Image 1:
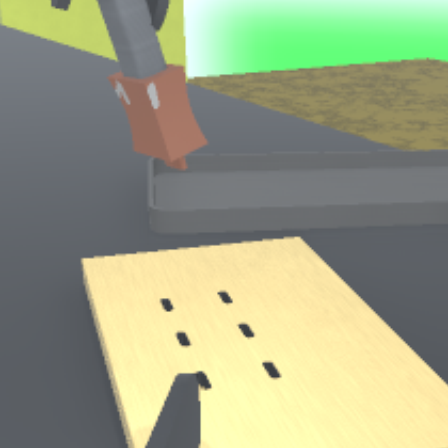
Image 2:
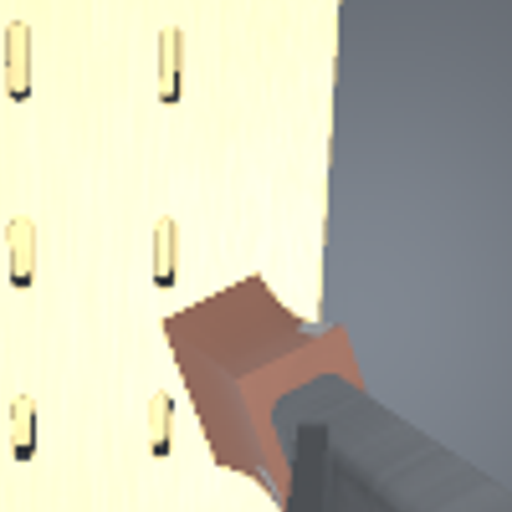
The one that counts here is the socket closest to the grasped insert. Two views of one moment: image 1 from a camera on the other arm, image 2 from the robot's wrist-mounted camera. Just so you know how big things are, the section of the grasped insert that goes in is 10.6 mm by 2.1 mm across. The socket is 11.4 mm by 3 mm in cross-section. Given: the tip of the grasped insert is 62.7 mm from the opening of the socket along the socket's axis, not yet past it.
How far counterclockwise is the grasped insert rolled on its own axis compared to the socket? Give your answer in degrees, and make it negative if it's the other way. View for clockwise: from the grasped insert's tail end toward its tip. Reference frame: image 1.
+22
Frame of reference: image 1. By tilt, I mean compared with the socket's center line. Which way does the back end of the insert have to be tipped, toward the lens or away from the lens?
Away from the lens
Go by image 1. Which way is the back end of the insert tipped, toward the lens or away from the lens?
Toward the lens
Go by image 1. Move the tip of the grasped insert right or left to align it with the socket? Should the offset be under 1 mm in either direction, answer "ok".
left
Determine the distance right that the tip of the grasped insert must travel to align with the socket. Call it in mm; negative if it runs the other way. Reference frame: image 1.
-2
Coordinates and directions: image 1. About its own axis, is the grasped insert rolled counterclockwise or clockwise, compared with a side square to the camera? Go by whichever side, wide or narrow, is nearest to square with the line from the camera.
counterclockwise
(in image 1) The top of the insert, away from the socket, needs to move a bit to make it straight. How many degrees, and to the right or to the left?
14° to the right
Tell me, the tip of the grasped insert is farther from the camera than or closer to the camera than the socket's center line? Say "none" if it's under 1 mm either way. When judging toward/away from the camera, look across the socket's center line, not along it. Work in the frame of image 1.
closer
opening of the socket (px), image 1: (183, 339)
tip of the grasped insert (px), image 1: (176, 166)
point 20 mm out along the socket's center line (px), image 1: (179, 286)
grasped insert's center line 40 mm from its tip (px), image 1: (131, 32)
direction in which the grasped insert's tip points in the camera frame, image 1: [0.20, 0.78, 0.59]
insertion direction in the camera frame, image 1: [-0.03, 0.88, 0.48]
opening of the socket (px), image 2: (165, 254)
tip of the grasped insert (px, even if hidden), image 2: (216, 355)
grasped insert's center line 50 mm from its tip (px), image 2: (412, 502)
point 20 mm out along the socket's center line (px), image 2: (179, 294)
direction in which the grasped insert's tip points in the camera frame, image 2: [-0.48, -0.32, 0.82]
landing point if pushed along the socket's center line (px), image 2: (164, 215)
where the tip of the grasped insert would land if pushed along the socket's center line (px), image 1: (188, 347)
